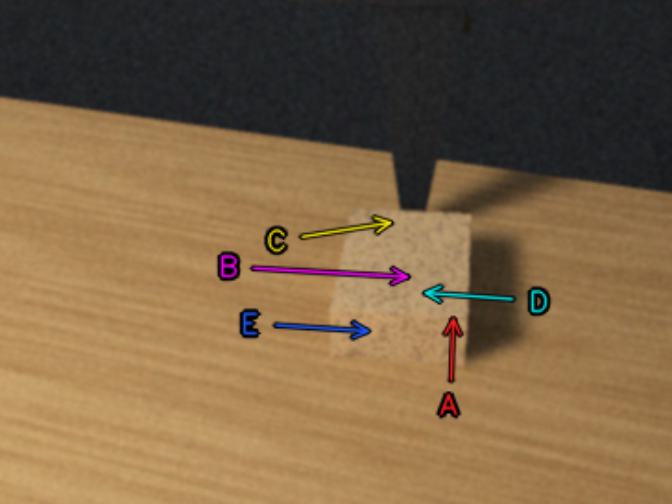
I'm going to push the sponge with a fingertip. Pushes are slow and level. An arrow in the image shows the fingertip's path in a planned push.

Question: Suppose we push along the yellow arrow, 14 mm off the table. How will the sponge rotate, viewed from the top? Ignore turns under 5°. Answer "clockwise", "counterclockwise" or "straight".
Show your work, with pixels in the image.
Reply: The push goes from (301, 236) to (390, 222).
In the image, it goes mostly right.
The center of mass is at (404, 281).
The push's line passes above the center of mass.
Pushing right, above the center of mass, turns it clockwise.
Answer: clockwise
